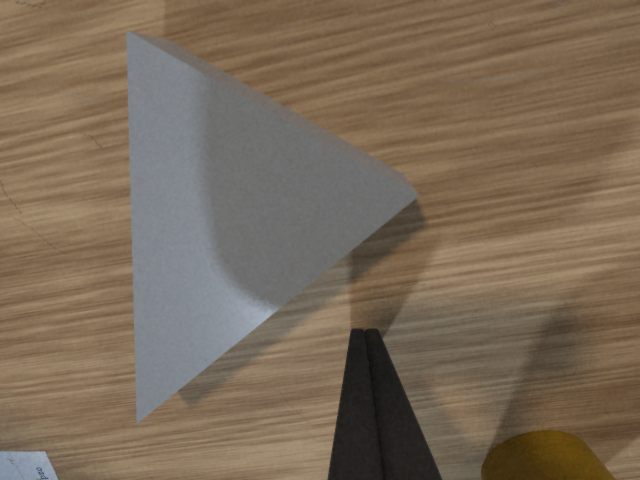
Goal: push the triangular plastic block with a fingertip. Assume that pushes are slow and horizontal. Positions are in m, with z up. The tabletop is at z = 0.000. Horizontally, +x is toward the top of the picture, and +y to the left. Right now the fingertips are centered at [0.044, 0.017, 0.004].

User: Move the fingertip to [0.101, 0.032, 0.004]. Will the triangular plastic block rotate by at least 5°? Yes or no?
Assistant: Yes

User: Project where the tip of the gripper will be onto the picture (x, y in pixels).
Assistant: [320, 183]

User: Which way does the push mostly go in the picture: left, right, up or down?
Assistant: up

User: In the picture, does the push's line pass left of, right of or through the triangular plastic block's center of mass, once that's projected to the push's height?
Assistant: Right of it
